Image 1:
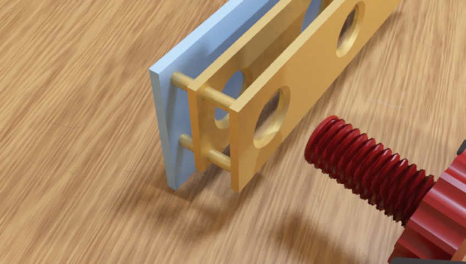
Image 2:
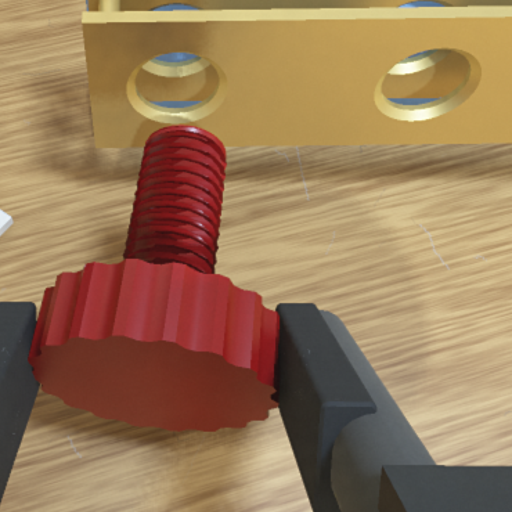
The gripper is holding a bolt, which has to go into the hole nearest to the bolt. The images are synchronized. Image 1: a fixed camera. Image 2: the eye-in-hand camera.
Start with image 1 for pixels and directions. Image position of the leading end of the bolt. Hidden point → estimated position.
[320, 137]

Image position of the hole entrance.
[272, 117]

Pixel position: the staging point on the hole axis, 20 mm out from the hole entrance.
[320, 140]

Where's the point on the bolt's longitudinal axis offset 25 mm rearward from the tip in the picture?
[379, 176]

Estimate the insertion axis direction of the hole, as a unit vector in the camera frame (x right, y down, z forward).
[-0.82, -0.42, 0.39]

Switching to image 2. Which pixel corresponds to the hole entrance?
[177, 89]

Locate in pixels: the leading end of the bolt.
[185, 150]

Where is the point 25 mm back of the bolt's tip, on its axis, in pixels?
[172, 240]

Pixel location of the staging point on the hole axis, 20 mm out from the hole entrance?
[179, 152]

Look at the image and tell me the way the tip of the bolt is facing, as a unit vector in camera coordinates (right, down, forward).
[0.15, -0.84, 0.53]

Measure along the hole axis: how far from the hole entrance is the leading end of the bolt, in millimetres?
19 mm

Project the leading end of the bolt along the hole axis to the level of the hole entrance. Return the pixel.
[182, 91]

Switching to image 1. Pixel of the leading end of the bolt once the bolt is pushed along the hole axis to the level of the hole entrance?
[274, 115]

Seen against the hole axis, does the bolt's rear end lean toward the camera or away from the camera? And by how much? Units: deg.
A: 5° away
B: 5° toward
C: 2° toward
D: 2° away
B

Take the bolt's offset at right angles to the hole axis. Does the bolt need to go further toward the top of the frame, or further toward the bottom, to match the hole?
Further toward the bottom

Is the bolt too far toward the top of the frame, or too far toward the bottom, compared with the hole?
Too far toward the top

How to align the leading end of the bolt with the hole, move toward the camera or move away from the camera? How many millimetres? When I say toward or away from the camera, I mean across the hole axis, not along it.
1 mm toward

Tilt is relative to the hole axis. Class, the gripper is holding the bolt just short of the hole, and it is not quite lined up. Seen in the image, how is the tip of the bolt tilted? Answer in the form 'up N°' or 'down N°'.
up 7°
